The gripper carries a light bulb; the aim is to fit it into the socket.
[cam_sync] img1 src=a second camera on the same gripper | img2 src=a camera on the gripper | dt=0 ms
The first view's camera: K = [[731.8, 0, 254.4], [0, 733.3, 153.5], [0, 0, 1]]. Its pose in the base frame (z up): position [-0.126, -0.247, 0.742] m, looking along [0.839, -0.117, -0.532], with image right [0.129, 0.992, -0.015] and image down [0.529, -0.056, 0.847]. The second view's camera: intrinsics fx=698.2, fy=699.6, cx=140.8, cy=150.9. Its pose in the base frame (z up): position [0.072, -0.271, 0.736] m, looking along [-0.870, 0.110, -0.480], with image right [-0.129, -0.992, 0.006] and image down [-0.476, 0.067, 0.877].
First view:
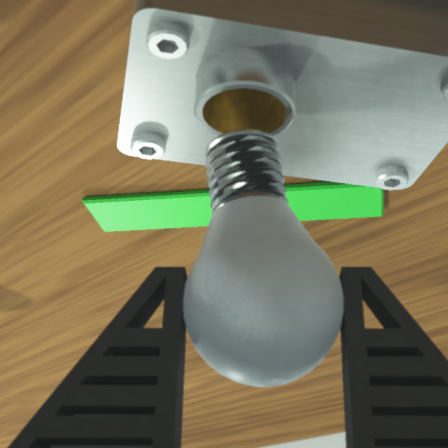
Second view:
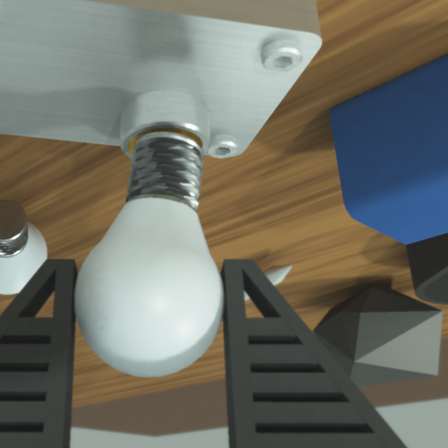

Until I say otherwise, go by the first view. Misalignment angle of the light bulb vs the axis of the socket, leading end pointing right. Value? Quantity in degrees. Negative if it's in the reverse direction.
-8
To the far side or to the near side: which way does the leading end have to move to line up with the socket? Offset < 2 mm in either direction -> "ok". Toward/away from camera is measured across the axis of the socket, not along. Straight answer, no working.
Near side
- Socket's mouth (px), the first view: (244, 114)
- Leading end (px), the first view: (241, 148)
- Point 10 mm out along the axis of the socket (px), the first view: (243, 169)
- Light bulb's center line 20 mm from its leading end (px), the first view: (257, 264)
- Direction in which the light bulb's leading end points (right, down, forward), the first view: [-0.13, -0.84, 0.53]
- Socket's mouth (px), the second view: (165, 146)
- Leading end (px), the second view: (169, 148)
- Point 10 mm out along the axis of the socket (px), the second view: (166, 198)
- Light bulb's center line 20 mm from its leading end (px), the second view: (154, 262)
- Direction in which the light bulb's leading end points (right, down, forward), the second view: [0.14, -0.87, 0.48]
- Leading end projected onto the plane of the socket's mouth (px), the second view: (169, 132)
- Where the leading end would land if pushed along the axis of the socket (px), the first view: (242, 131)
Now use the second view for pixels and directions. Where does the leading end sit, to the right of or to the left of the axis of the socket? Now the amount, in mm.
1 mm right
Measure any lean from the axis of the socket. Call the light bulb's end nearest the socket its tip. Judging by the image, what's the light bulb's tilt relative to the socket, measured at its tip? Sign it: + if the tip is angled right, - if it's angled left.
8°
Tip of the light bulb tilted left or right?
Right
